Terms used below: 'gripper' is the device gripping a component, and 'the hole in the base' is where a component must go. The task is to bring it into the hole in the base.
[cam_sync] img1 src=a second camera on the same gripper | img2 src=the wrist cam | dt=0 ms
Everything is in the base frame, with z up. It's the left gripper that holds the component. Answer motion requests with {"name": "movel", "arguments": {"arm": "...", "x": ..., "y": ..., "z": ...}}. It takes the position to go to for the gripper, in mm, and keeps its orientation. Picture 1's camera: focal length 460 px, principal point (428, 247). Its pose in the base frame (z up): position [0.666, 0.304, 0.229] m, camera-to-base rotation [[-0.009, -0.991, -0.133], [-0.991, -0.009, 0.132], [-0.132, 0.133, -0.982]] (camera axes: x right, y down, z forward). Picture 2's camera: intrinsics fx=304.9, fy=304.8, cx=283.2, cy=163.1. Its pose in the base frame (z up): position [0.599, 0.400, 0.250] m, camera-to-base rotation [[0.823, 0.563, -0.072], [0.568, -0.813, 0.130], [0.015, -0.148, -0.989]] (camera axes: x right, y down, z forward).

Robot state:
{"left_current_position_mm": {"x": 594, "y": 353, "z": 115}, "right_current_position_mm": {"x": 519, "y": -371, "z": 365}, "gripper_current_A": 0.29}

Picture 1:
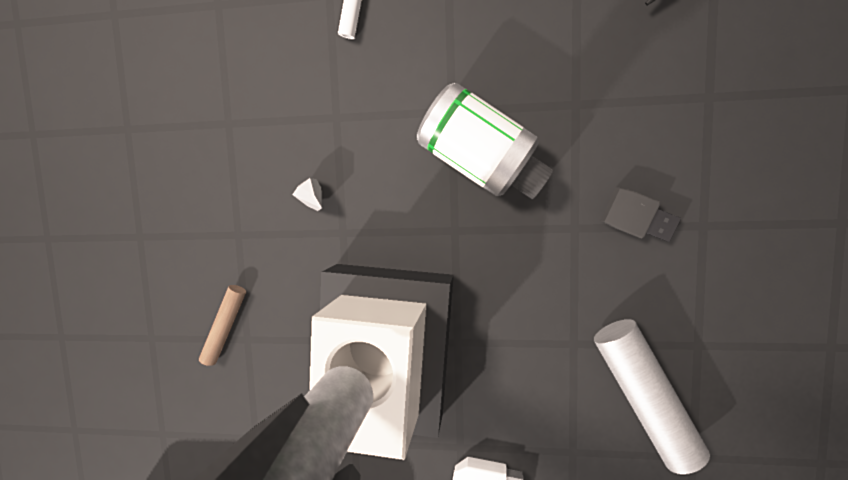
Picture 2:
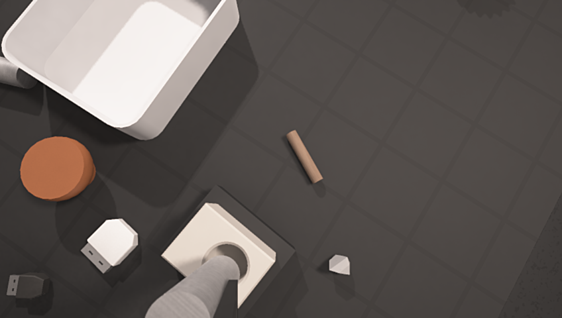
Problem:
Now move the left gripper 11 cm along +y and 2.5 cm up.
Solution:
{"name": "movel", "arguments": {"arm": "left", "x": 594, "y": 463, "z": 140}}
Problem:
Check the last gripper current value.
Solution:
0.29 A
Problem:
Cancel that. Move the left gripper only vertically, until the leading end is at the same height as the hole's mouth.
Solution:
{"name": "movel", "arguments": {"arm": "left", "x": 594, "y": 353, "z": 95}}
